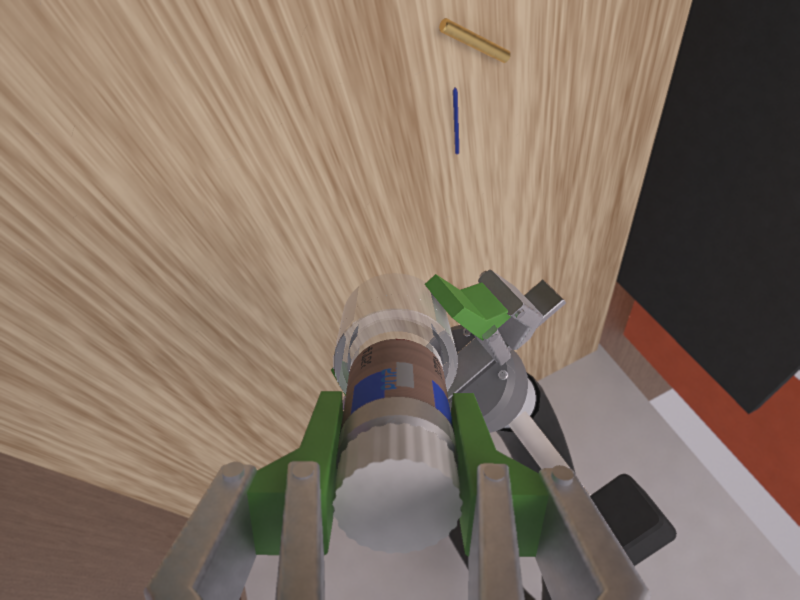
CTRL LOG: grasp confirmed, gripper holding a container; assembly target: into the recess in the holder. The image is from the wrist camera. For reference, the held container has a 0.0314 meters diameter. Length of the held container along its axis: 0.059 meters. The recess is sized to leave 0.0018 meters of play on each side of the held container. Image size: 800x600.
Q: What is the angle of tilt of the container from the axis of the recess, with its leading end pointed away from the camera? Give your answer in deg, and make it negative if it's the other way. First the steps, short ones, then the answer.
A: If it were straight, the container would be seen about 32° from end-on
It's seen about 33° from end-on
Its back end leans 33 - 32 = 1° further from the camera, so its leading end points nearer to the camera
So: -1
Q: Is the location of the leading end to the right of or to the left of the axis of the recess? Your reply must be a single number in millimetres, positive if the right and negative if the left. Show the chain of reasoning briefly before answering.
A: Leading end at (396, 368), recess at (395, 365)
Gap along the axis ≈ 7.2 mm
Pushed straight in, it lands at (396, 358)
Its miss has a component of 0.7 px to the right
Scale that way ≈ 2.8 px/mm
Offset = 0.7 / 2.8 = 0.2 mm
So: +0.2
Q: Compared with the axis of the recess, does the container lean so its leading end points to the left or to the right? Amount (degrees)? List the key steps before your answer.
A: Leading end at (396, 368)
50 mm back along its center line: (397, 479)
If it were straight, that would be at (399, 477)
The difference has a component of 2.0 px to the left
At about 4.06 px/mm, that's 2.0 / 4.06 = 0.5 mm
Its back end leans asin(0.5 / 50) = 1° that way, so its leading end points to the right
So: Right, 1°
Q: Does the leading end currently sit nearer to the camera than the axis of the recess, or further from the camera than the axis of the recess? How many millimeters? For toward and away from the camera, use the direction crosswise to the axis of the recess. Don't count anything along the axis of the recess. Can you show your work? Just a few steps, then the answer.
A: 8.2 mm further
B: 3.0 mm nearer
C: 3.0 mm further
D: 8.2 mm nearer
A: Leading end at (396, 368), recess at (395, 365)
Gap along the axis ≈ 7.2 mm
Pushed straight in, it lands at (396, 358)
Its miss has a component of 7.3 px nearer to the camera
Scale that way ≈ 2.42 px/mm
Offset = 7.3 / 2.42 = 3.0 mm
So: B
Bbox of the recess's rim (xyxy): [347, 321, 443, 405]
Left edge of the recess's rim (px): (347, 366)
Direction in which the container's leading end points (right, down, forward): [-0.01, -0.41, 0.91]
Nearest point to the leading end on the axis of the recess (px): (395, 376)
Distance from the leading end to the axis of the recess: 3.0 mm
